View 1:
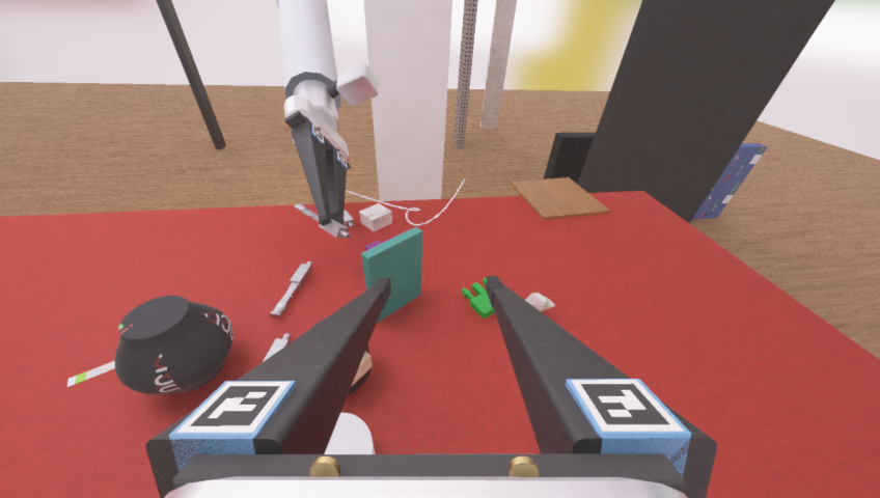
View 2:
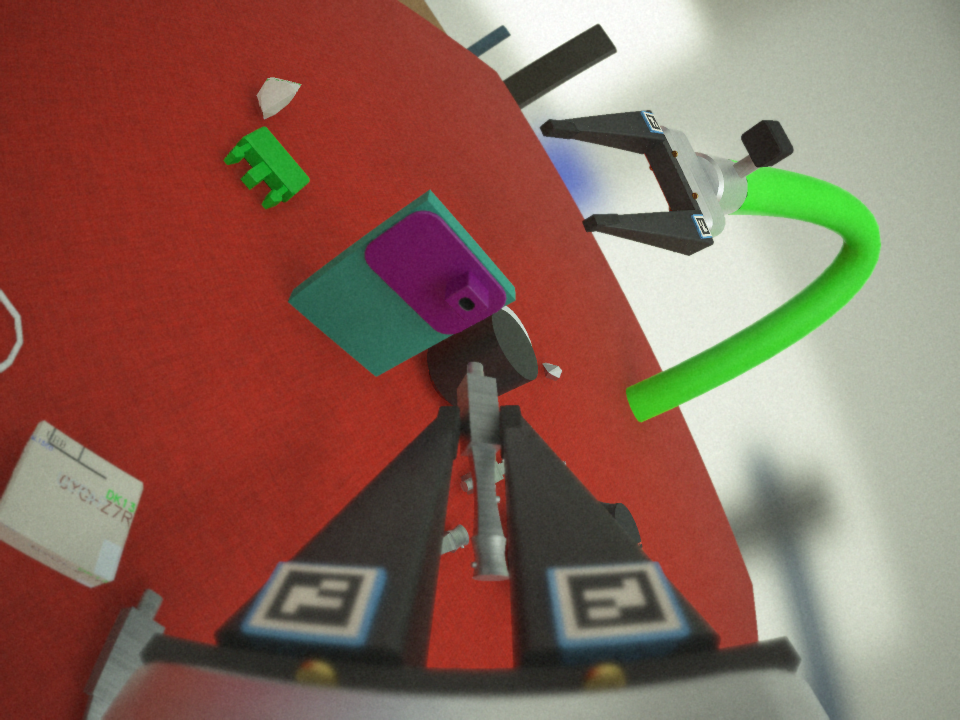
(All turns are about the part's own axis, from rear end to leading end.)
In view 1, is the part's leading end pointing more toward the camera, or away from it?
Toward
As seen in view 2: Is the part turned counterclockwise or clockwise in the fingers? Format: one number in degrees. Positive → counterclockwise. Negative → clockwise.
-24
